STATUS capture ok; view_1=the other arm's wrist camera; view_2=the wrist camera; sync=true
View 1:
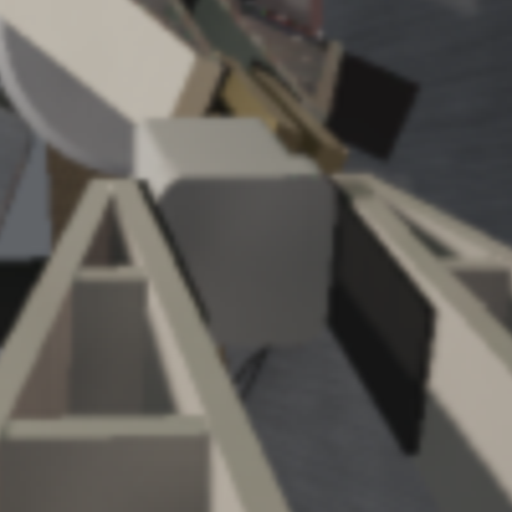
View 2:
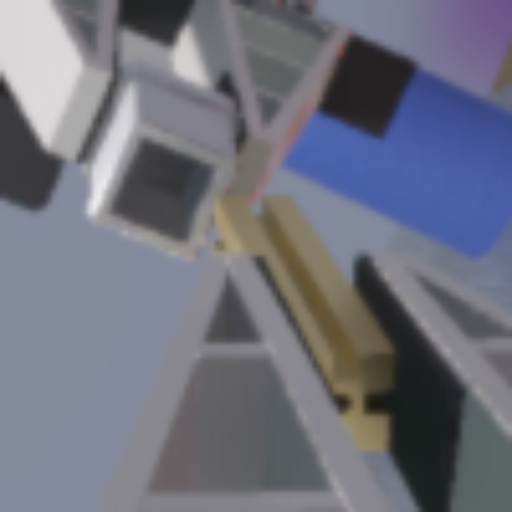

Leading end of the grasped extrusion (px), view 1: [296, 175]
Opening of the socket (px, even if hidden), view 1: [198, 180]
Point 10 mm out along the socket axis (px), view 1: [184, 156]
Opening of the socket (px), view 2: [164, 191]
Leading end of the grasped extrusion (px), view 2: [250, 230]
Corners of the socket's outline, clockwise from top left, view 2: [141, 135], [222, 169], [186, 245], [107, 212]
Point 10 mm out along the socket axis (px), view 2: [166, 216]
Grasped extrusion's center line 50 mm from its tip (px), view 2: [327, 376]
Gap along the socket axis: 1.3 mm
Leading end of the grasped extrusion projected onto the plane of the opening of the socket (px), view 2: [250, 227]
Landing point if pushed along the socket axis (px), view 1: [299, 179]
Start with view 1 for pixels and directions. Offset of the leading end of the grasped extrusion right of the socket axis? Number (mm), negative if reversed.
12.5
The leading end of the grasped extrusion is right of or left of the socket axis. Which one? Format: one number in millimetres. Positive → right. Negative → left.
12.5
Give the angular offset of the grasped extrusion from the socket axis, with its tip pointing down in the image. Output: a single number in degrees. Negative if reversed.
-4
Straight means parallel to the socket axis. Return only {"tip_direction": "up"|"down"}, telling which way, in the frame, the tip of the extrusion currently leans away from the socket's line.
{"tip_direction": "up"}
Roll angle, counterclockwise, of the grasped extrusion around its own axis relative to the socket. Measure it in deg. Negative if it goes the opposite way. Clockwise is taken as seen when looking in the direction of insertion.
23
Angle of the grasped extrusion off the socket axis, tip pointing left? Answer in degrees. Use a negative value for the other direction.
3
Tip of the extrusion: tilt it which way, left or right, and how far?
3° to the right
